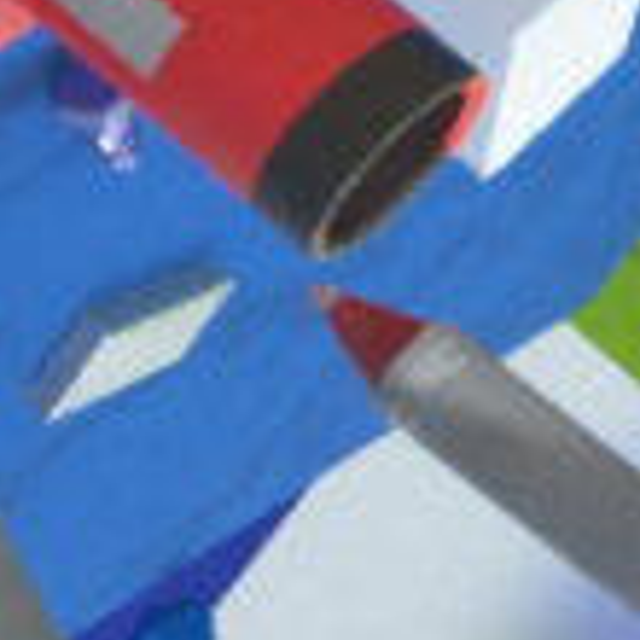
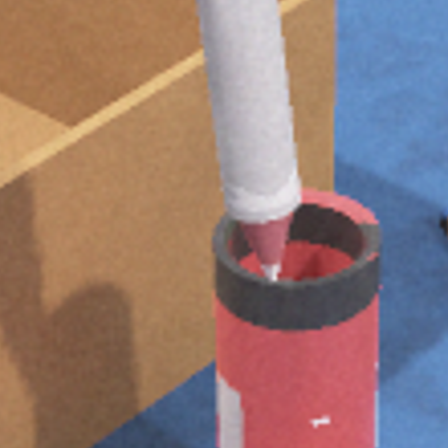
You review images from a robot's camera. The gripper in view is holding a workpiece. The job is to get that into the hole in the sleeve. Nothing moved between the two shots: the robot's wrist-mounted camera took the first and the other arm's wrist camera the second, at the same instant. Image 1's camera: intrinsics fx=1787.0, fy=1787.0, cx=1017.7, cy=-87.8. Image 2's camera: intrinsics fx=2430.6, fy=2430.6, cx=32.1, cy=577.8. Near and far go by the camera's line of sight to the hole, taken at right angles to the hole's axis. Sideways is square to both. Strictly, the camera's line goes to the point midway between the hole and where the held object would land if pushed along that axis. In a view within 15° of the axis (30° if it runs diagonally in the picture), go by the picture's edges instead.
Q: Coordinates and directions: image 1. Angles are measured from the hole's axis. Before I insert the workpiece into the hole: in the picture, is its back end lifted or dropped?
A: Lifted

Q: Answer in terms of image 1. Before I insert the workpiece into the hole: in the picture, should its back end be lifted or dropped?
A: Dropped

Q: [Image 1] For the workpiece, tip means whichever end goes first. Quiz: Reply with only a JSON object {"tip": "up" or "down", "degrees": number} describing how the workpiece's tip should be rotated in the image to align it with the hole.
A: {"tip": "up", "degrees": 2.8}

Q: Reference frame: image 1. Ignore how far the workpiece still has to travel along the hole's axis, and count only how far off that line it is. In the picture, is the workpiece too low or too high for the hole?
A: It's too low in the picture.

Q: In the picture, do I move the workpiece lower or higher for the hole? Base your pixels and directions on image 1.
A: Move it higher in the picture.

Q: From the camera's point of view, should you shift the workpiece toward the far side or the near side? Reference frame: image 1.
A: The far side

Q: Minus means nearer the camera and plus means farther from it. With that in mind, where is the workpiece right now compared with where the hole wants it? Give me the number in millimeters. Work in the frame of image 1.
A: -1.9 mm

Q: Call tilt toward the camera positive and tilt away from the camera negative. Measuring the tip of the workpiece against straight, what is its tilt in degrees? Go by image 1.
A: -5.9°
